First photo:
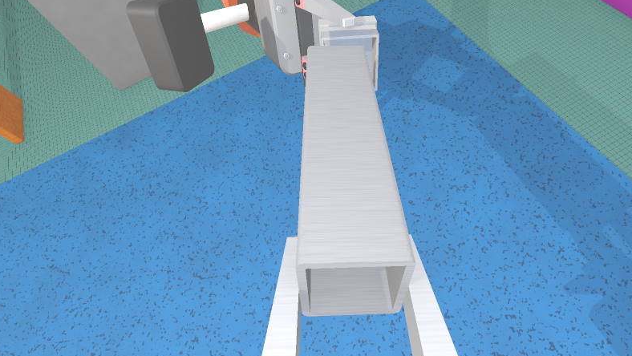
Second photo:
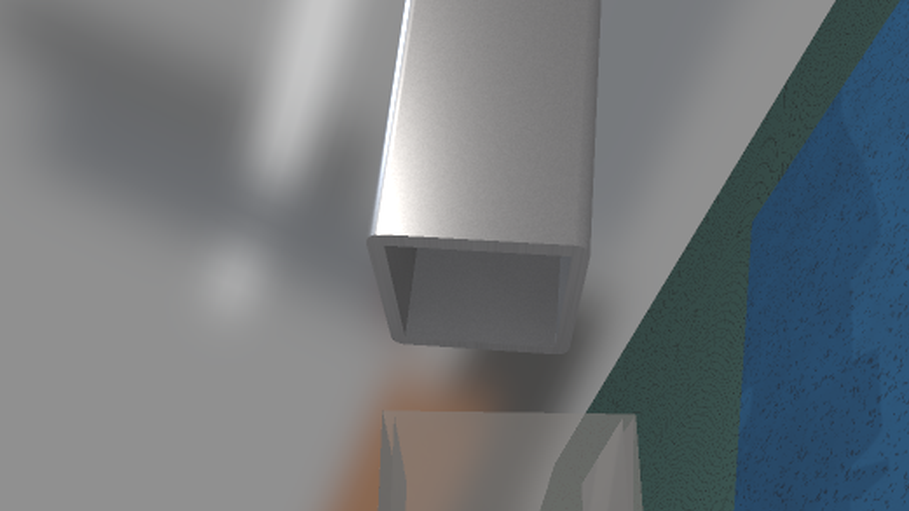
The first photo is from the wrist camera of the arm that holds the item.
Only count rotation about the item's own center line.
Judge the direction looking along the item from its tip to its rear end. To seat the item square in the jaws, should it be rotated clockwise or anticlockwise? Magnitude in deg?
0°
